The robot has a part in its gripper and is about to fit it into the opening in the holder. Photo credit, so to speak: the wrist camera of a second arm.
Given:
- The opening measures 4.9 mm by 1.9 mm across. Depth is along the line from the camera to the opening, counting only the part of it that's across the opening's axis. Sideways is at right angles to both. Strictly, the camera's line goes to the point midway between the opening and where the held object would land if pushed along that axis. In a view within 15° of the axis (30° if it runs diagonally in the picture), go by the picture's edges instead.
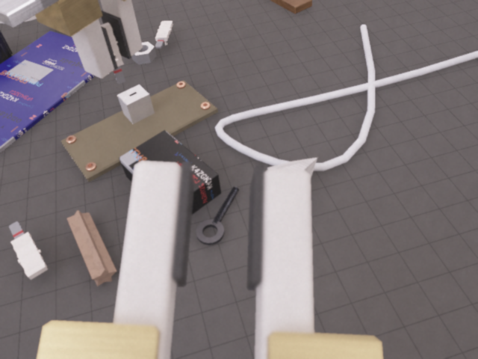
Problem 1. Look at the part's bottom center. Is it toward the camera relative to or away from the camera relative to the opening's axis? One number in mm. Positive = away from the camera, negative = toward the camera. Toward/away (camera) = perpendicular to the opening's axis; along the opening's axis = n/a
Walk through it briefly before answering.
Bottom at (121, 82), opening at (133, 94)
Gap along the axis ≈ 11.1 mm
Pushed straight in, it lands at (126, 97)
Its miss has a component of 1.3 px toward the camera
Scale that way ≈ 0.97 px/mm
Offset = 1.3 / 0.97 = 1.3 mm
So: -1.3
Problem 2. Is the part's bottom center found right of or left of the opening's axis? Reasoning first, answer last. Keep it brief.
Bottom at (121, 82), opening at (133, 94)
Gap along the axis ≈ 11.1 mm
Pushed straight in, it lands at (126, 97)
Its miss has a component of 7.1 px left
Scale that way ≈ 1.65 px/mm
Offset = 7.1 / 1.65 = 4.3 mm
So: left
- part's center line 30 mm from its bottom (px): (105, 35)
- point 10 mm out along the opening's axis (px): (128, 80)
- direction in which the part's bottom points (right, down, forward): [0.11, 0.69, 0.72]
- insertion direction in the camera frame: [0.08, 0.66, 0.75]
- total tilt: 3°
